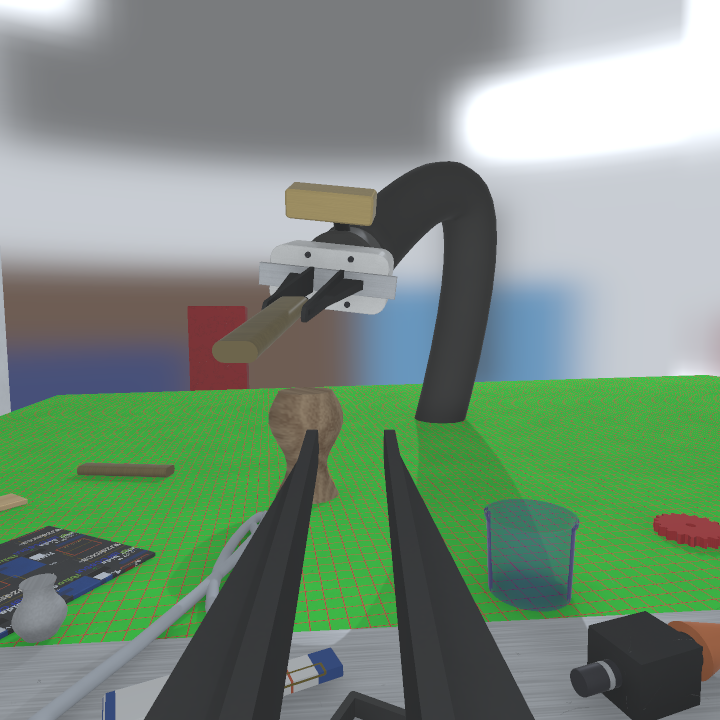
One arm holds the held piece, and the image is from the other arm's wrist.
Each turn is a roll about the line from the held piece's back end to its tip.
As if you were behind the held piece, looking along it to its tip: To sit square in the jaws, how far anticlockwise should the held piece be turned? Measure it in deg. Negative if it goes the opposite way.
+7
